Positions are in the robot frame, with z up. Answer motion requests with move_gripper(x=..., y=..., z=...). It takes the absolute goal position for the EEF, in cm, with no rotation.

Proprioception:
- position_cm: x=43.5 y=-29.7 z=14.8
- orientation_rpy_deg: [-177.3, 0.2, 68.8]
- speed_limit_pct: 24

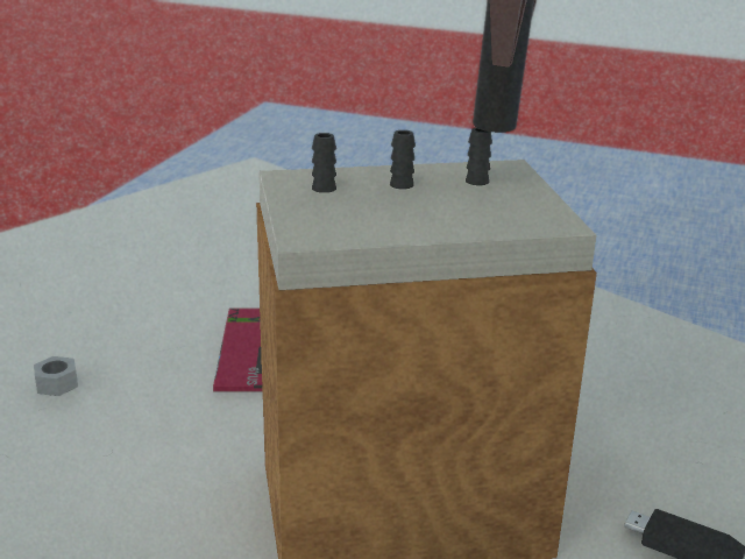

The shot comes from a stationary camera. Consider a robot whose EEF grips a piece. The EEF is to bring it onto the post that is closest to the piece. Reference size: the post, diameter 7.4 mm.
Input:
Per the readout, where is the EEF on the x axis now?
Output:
43.5
